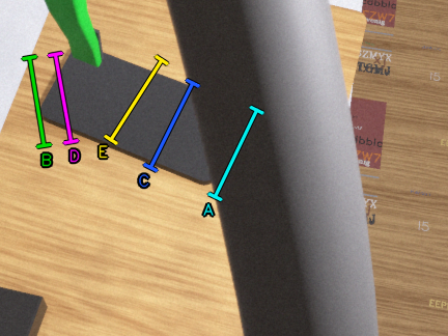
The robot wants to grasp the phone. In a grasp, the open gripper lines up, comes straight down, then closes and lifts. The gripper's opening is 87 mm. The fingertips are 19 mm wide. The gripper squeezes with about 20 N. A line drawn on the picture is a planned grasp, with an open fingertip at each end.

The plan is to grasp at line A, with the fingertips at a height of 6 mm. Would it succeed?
No.
